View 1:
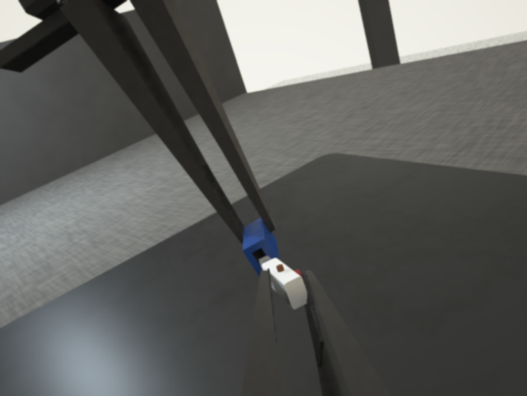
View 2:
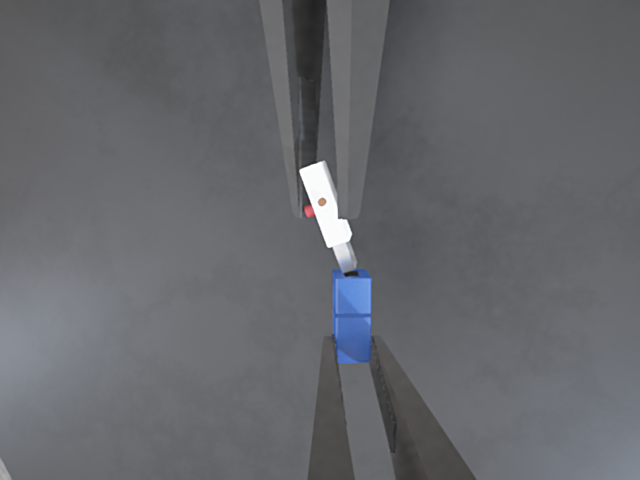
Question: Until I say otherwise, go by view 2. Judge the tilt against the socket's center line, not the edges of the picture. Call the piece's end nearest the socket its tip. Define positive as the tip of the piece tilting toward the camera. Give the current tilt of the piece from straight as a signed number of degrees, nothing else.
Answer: -3
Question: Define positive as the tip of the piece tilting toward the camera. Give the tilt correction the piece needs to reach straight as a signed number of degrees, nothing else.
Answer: 3
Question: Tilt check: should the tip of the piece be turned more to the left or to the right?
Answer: left
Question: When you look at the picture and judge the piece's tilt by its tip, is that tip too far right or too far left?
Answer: The tip is too far right.
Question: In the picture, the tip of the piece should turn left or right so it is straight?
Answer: left
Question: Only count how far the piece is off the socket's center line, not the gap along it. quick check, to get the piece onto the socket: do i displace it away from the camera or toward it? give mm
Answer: toward the camera, 3.2 mm
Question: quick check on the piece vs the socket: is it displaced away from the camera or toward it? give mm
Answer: away from the camera, 3.2 mm
